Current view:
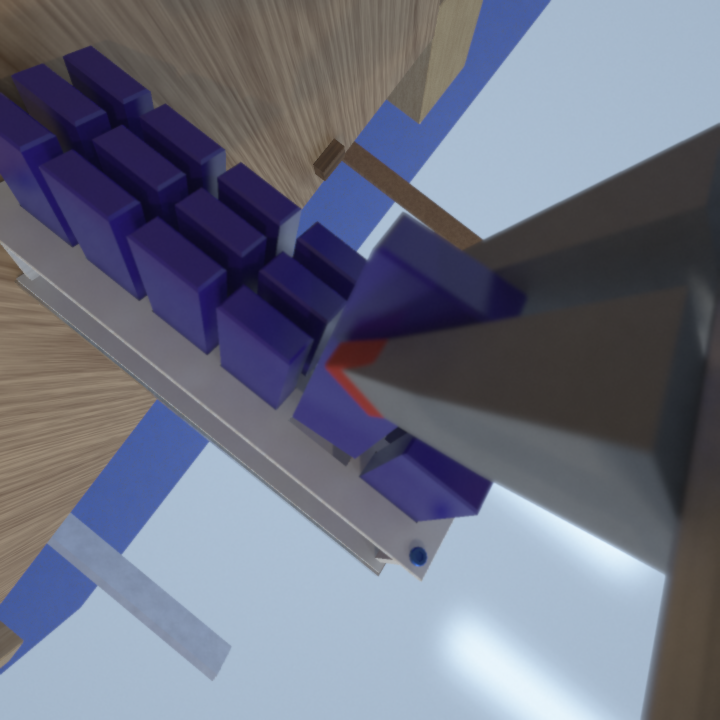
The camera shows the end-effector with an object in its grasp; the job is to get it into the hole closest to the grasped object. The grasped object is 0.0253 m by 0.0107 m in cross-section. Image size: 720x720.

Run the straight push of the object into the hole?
Not yet. Twist the object 5 degrees clockwise, as seen from its tail end. Then slide it straight in.
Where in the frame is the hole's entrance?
[326, 431]
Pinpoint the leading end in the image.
[331, 425]
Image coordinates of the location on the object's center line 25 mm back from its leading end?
[350, 401]
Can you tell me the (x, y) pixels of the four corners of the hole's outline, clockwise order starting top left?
[308, 397], [364, 441], [346, 466], [288, 420]
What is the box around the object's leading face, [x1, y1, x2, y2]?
[295, 396, 366, 456]
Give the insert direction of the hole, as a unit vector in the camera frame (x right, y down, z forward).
[-0.27, 0.39, 0.88]
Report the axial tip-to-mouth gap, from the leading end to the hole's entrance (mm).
8.2
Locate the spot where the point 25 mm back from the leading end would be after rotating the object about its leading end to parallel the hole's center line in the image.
[349, 404]
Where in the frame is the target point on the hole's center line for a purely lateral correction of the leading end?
[331, 425]
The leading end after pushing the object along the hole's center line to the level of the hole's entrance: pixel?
[326, 431]
